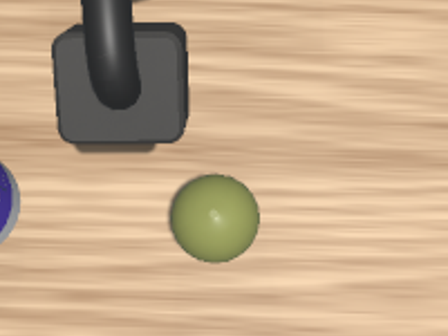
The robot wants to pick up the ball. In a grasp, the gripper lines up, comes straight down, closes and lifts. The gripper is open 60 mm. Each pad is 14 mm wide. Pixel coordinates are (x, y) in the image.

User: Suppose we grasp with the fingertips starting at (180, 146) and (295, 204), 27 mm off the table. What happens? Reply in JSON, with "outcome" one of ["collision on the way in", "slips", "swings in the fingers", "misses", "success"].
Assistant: {"outcome": "slips"}
